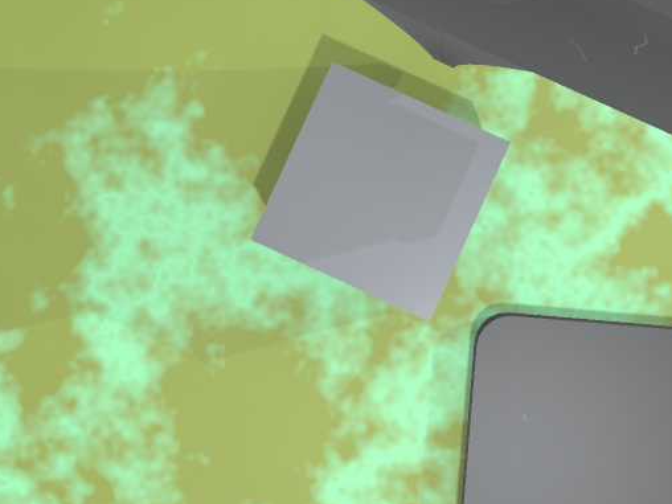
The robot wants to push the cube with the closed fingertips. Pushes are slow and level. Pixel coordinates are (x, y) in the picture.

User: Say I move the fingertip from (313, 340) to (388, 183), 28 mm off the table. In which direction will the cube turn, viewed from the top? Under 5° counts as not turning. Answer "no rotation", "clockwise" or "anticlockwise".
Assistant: no rotation
